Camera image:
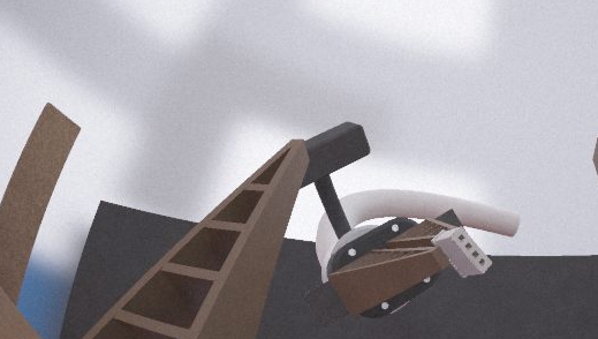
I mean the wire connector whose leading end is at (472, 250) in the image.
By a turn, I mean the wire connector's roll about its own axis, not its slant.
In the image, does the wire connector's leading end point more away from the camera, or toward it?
Toward

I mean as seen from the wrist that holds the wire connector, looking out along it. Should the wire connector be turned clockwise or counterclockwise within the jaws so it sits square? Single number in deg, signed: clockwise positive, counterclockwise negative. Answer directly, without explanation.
-10.1

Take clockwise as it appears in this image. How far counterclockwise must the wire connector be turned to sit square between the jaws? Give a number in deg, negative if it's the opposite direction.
-10.1
